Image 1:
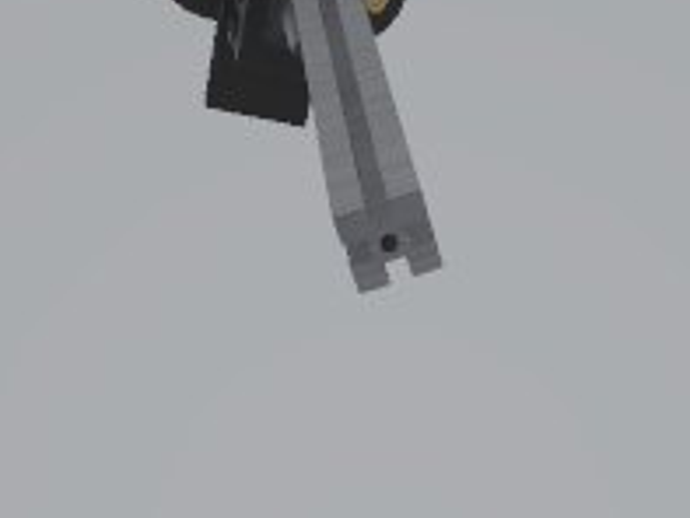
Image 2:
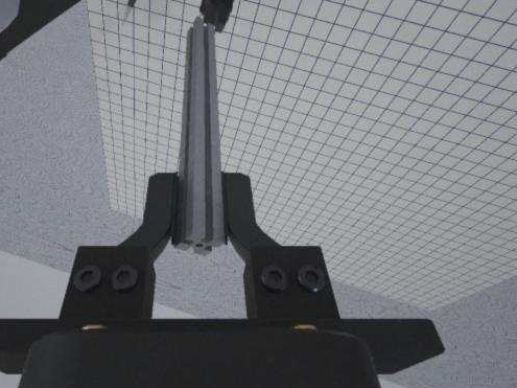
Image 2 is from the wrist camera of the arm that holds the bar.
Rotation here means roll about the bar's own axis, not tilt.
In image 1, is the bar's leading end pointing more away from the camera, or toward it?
toward
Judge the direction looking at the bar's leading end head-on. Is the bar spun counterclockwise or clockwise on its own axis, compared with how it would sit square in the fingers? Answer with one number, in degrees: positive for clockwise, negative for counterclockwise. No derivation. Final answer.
-32
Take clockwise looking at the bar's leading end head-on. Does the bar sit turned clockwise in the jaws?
no
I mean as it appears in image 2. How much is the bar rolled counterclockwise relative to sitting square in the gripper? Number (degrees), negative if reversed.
-32
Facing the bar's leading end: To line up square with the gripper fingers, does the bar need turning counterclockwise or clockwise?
clockwise
